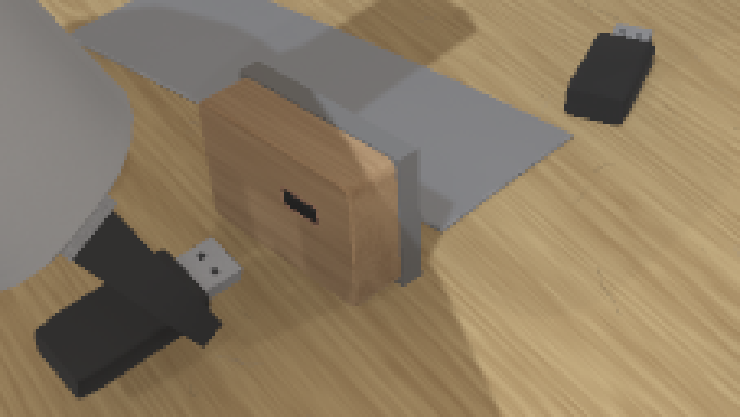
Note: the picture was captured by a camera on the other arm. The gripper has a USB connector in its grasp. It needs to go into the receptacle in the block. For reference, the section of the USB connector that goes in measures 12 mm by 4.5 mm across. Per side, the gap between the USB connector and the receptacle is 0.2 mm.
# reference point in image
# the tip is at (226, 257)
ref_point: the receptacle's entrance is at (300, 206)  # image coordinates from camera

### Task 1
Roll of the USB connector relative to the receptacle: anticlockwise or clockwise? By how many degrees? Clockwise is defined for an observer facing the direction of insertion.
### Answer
Hard to tell from this view: probably between 31° clockwise and 0°. A closer look or another angle would help.
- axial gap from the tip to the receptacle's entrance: 1.89 cm
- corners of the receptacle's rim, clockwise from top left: (282, 187), (316, 209), (317, 225), (284, 203)
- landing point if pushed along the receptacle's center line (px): (287, 220)
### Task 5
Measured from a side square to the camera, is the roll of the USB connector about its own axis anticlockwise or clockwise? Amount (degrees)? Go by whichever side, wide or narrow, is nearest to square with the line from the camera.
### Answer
Hard to tell from this view: somewhere between 19° anticlockwise and 49° anticlockwise. A closer look or another angle would help.
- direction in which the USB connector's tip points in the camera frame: [0.69, -0.55, 0.47]
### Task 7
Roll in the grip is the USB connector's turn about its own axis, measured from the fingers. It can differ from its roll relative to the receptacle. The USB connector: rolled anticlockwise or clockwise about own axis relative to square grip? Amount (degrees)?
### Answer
Unclear from this view: probably between 36° clockwise and 5° clockwise. A closer look or another angle would help.
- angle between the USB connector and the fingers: 63°
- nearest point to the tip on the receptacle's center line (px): (237, 244)
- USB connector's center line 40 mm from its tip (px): (88, 344)
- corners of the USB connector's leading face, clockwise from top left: (211, 235), (243, 268), (242, 279), (211, 247)
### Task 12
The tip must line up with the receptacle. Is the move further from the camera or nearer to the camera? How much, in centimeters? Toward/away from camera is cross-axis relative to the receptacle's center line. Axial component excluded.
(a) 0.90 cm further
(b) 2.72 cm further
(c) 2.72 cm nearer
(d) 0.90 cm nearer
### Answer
d
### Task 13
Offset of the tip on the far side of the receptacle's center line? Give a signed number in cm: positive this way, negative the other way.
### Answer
0.90
